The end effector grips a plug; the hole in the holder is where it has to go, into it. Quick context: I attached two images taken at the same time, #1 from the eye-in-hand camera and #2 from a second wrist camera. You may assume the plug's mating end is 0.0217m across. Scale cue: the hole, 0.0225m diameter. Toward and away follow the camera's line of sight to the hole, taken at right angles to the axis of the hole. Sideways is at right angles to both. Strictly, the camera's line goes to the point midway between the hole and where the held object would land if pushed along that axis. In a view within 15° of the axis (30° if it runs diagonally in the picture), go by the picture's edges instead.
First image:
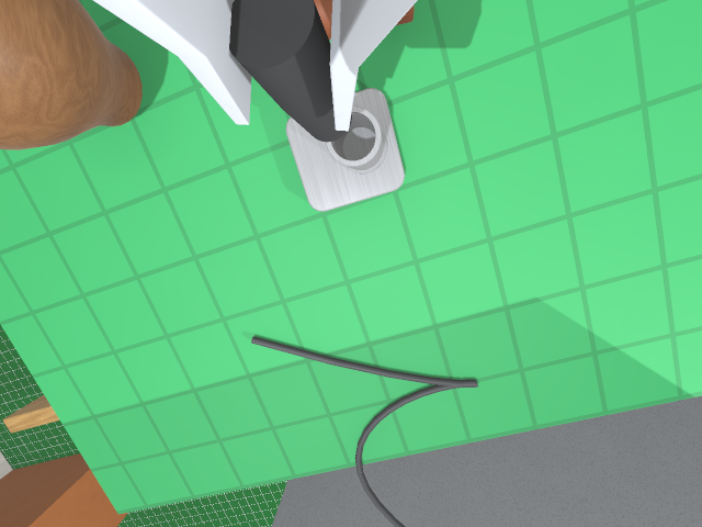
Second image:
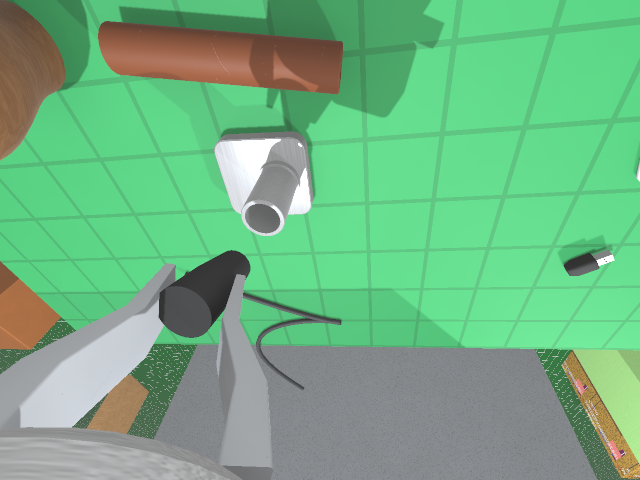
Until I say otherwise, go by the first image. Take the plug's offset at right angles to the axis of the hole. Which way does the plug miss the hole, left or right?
left

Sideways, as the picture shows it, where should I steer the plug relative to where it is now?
Further right

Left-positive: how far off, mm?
3.7 mm

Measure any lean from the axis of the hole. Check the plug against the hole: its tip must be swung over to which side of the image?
Left

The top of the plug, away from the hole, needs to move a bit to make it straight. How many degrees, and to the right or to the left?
8° to the right

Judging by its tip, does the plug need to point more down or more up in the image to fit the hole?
up

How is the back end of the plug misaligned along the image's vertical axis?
Tilted up

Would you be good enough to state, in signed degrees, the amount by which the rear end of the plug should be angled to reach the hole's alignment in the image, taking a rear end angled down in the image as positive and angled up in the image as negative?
+18°
